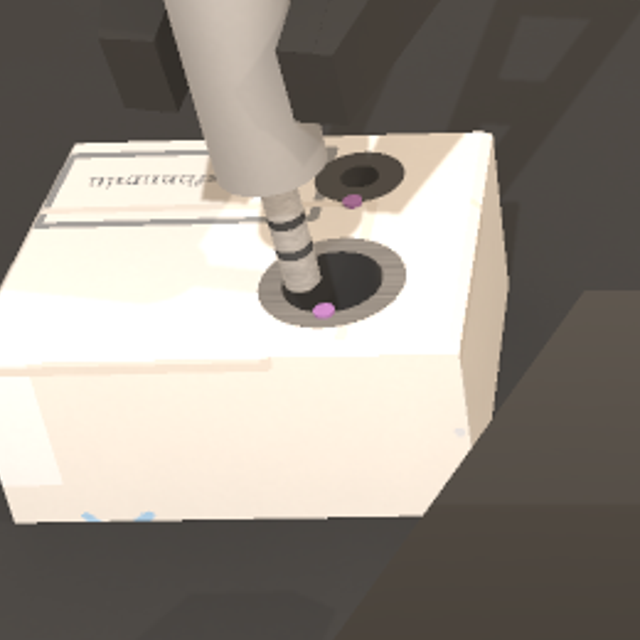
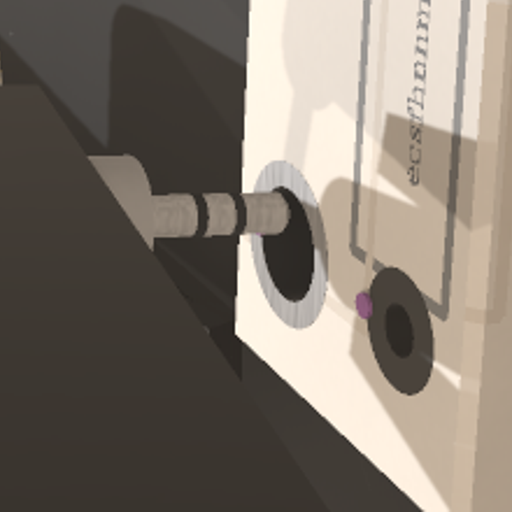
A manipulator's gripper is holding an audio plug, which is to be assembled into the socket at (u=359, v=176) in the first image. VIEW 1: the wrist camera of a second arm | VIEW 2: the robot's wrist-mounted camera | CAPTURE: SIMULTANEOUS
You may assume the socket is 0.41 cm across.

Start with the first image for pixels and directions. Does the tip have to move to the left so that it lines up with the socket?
No

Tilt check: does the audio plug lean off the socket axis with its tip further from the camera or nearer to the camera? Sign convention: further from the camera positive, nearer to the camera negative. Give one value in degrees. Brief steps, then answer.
Tip at x=303, y=284
20 mm back along its center line: x=257, y=109
If it were straight, that would be at x=270, y=106
The difference has a component of 0.2 px nearer to the camera
At about 5.64 px/mm, that's 0.2 / 5.64 = 0.0 mm
Its tail end leans asin(0.0 / 20) = 0° that way
So: 0

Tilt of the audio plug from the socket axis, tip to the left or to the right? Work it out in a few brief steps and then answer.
Tip at x=303, y=284
20 mm back along its center line: x=257, y=109
If it were straight, that would be at x=270, y=106
The difference has a component of 13.4 px to the left
At about 11.36 px/mm, that's 13.4 / 11.36 = 1.2 mm
Its tail end leans asin(1.2 / 20) = 3° that way, so its tip points to the right
So: Right

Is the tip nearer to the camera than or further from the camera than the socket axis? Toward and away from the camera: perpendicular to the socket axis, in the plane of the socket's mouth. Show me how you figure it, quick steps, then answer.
The first image: tip at x=303, y=284, socket at x=359, y=176
The second image: tip at x=282, y=212, socket at x=399, y=330
Let g be the gap along the axis, d the offset away from the first image's camera, and s the offset to the right in the first image
s ≈ -7.3 mm
In the first image it looks -9.4 mm out along the axis: 0.84 g + 0.54 d + 0.01 s = -9.4
In the second image it looks 7.8 mm out along the axis: 0.87 g - 0.48 d + 0.11 s = 7.8
Solving: g = 0.2 mm, d = -17.6 mm
So: Nearer
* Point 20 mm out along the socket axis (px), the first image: x=332, y=7
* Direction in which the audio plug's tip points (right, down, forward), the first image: [0.11, 0.81, 0.58]
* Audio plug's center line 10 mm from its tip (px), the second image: x=175, y=215
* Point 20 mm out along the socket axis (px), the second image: x=154, y=360
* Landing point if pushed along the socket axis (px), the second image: x=285, y=212
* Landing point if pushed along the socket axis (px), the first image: x=304, y=286
